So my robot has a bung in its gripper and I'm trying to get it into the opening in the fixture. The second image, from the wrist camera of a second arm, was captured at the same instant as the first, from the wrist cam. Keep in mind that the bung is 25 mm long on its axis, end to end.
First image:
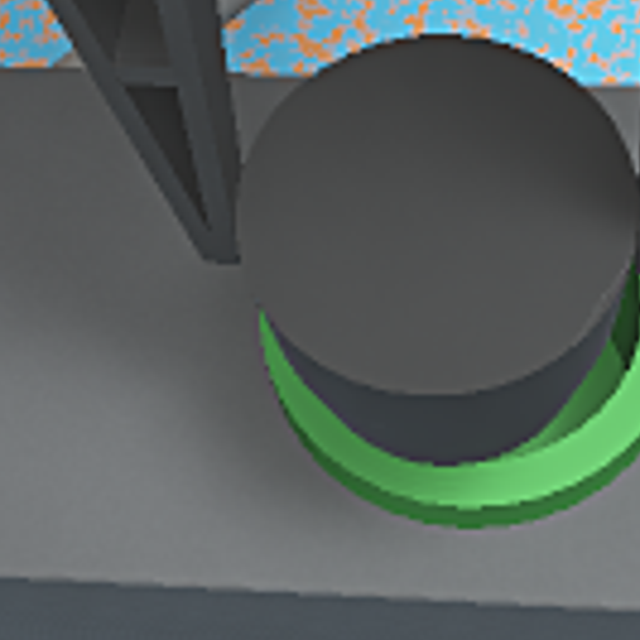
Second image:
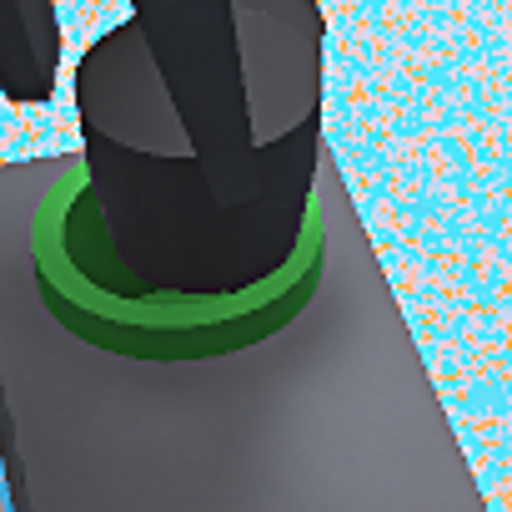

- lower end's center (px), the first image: (447, 335)
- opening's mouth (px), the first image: (472, 302)
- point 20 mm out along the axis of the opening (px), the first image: (466, 199)
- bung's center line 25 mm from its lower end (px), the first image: (436, 207)
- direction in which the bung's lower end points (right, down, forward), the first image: [0.07, 0.44, 0.90]
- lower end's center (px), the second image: (206, 230)
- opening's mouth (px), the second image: (178, 225)
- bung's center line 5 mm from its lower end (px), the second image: (205, 201)
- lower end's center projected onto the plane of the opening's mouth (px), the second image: (206, 231)
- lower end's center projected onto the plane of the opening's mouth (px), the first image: (447, 335)

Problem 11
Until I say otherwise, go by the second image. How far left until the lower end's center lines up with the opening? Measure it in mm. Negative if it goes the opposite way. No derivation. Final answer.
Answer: 3.7

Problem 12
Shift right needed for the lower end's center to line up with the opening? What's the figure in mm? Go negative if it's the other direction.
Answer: -3.7

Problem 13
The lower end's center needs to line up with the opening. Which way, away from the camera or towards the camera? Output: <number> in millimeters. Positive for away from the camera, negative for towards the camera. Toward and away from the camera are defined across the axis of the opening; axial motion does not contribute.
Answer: 1.4

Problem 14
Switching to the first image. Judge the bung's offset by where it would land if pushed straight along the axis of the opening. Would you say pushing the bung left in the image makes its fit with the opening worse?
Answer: Yes

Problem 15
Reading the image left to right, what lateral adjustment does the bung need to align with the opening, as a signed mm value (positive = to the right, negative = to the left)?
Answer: +2.4 mm
